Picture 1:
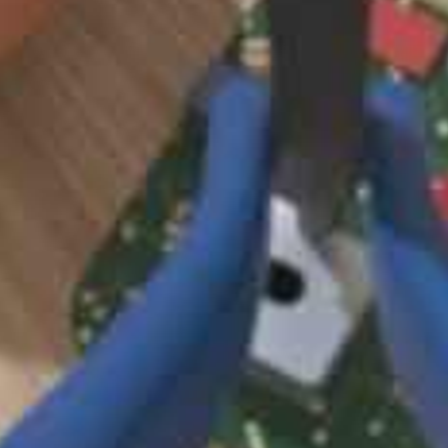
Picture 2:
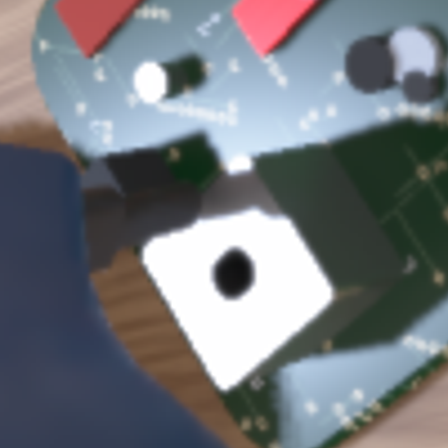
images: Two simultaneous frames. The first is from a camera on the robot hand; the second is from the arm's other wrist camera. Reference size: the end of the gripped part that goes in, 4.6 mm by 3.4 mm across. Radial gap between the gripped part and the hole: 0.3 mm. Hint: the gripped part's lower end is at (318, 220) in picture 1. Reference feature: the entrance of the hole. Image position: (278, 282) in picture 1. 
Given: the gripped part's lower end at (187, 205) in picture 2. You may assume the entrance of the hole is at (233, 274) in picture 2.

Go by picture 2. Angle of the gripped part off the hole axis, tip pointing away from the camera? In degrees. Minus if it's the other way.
-2
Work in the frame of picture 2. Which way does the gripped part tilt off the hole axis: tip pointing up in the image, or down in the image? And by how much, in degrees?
2° up
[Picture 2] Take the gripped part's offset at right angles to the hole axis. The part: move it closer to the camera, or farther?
Closer
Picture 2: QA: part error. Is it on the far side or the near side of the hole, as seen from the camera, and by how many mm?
Far side, 2.5 mm
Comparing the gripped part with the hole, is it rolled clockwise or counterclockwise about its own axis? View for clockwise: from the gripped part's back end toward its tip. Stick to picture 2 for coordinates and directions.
counterclockwise
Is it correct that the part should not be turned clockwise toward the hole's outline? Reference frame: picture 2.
No
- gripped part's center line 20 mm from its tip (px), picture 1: (318, 148)
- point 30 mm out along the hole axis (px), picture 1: (286, 184)
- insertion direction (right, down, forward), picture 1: [-0.04, 0.41, 0.91]
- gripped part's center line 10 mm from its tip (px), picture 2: (106, 226)
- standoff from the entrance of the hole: 1.0 mm
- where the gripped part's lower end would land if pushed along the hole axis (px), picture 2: (194, 203)
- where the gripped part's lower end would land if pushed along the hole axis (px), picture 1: (318, 223)
